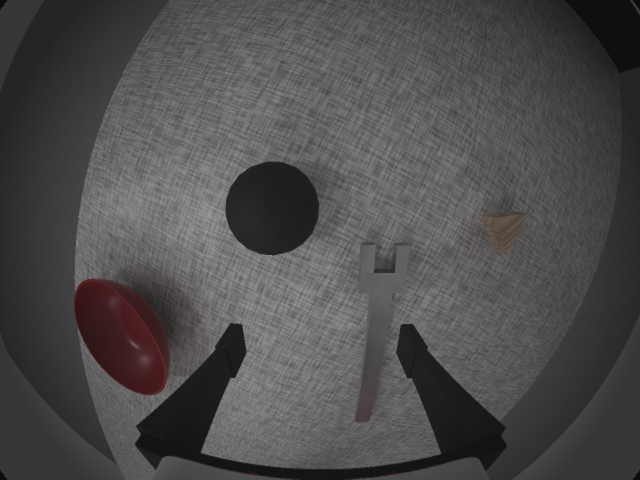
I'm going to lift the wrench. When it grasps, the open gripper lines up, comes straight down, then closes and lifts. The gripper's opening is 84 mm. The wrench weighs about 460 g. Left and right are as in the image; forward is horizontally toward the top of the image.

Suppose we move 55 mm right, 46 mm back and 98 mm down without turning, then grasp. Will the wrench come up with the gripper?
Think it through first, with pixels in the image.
Open fingertips: (334, 323) and (416, 319)
Their height above the table: 6 mm
Way in: clear.
The fingers overlap it by 5 mm from their tips.
Width at the pads: 19 mm
Once gripped, the pads press on it head-on.
Weight: about 460 g
Center of mass: (374, 344), 28 mm horizontally from the middle of where it's gripped
The pads can hold that.
Answer: Yes

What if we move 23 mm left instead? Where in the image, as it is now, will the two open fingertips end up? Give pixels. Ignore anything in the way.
(207, 334) and (356, 341)

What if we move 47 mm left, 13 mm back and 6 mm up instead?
(175, 351) and (312, 366)

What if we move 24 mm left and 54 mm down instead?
(234, 297) and (345, 300)

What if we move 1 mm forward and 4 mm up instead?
(242, 340) and (400, 341)
